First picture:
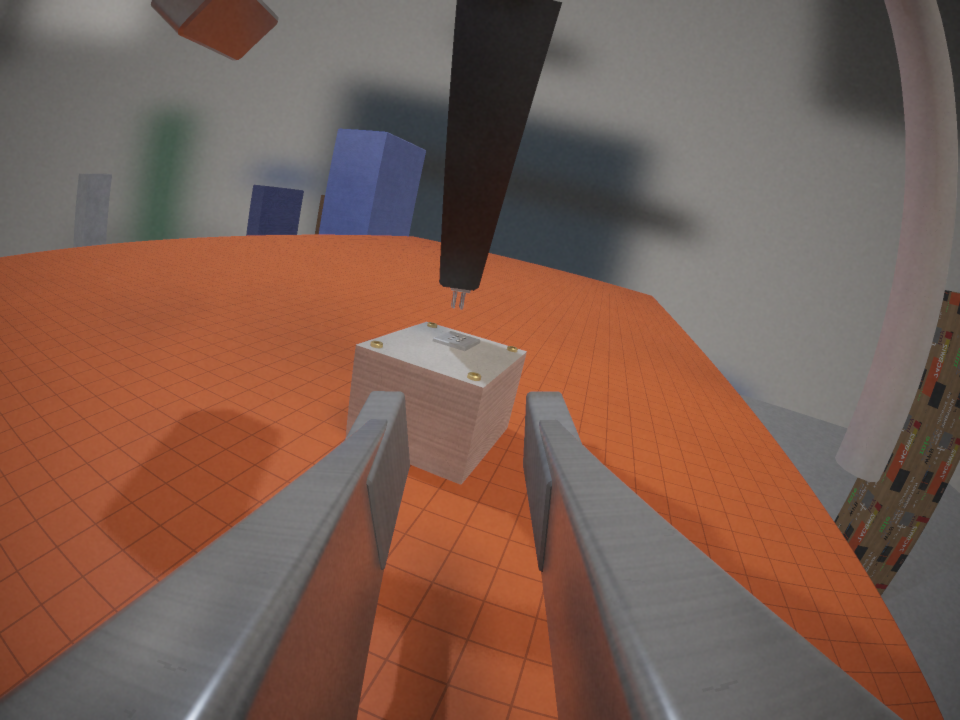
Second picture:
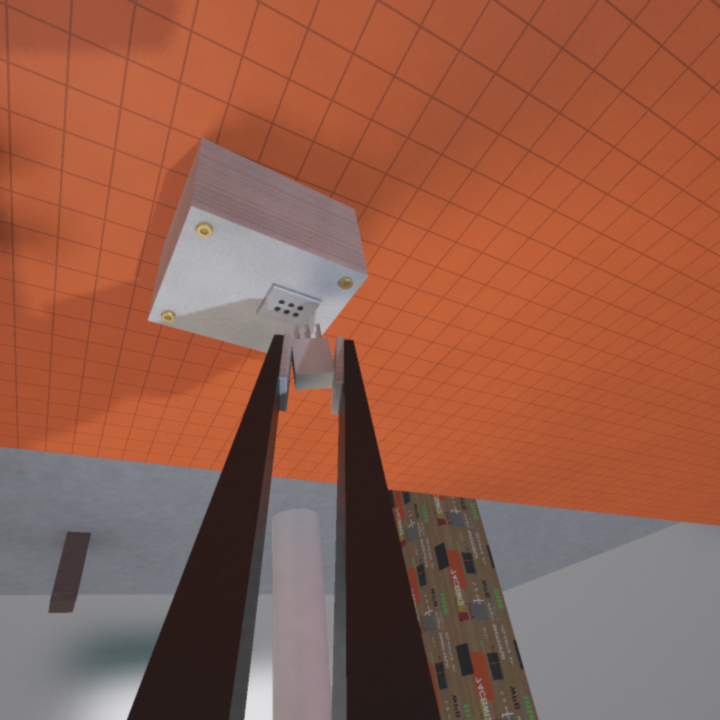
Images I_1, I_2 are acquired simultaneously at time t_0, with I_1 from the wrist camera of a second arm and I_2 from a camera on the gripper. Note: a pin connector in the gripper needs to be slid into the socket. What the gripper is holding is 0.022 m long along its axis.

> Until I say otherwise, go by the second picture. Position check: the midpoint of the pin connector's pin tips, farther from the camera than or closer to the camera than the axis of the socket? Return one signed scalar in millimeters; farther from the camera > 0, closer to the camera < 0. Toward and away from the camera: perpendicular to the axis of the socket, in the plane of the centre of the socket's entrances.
-2.2
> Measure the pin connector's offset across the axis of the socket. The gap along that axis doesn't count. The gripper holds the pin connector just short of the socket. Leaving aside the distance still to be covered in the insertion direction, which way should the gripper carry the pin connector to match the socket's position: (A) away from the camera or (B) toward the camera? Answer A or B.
A
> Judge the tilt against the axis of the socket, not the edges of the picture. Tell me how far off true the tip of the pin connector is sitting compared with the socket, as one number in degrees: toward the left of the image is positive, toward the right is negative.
3°
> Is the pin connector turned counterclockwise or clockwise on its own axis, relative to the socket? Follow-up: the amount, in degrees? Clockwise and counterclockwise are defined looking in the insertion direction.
25° counterclockwise
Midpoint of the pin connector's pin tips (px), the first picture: (456, 307)
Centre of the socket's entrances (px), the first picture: (457, 338)
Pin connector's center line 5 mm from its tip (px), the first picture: (458, 295)
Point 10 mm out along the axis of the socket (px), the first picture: (462, 315)
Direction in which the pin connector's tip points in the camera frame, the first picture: [-0.19, 0.95, 0.25]
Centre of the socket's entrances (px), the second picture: (288, 308)
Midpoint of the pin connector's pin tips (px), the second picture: (306, 329)
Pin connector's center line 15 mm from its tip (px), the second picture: (312, 364)
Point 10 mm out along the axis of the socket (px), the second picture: (289, 330)
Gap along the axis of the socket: 11.9 mm
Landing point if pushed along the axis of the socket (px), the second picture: (304, 303)
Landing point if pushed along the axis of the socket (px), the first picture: (451, 334)
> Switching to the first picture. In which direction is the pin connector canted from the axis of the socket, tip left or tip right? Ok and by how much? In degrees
1° right
